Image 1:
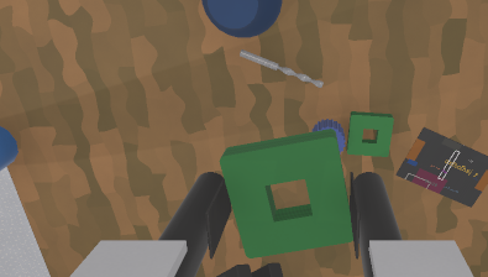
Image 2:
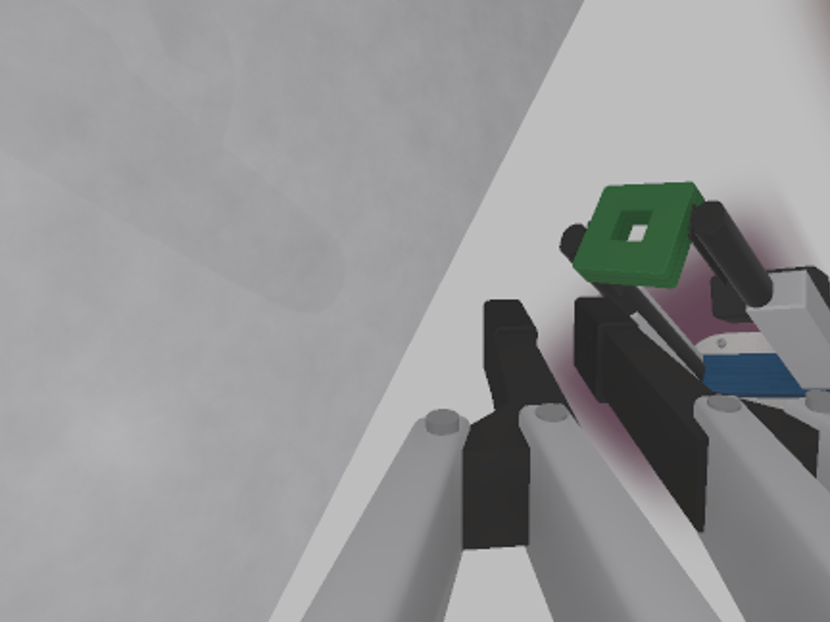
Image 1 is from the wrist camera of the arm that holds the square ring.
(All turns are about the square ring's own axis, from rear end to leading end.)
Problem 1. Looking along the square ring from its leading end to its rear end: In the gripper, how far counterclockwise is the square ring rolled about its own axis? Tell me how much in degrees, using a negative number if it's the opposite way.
-11

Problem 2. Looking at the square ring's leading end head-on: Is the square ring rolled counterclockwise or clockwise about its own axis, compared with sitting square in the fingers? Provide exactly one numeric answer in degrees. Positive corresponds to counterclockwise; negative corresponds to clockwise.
-11

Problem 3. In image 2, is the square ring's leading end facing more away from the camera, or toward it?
Toward
